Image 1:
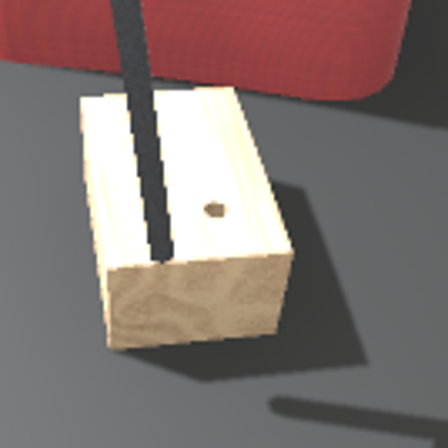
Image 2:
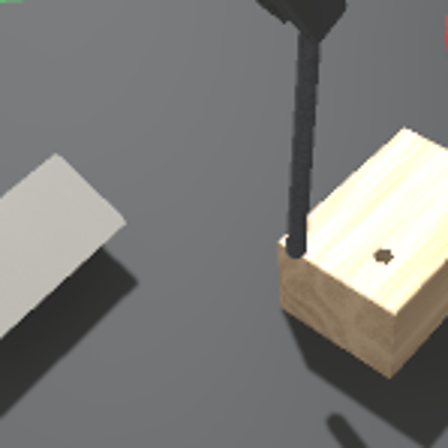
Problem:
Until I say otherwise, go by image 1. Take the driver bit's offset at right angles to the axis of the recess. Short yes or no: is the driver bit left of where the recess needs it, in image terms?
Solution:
Yes
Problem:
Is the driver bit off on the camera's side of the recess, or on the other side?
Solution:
the camera's side
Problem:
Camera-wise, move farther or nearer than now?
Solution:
Farther
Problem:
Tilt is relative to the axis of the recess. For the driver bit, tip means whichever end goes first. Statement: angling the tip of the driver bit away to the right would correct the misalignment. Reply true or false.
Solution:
false
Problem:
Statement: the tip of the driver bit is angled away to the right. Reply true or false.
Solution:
true
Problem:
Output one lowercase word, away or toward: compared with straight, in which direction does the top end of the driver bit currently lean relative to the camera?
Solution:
away
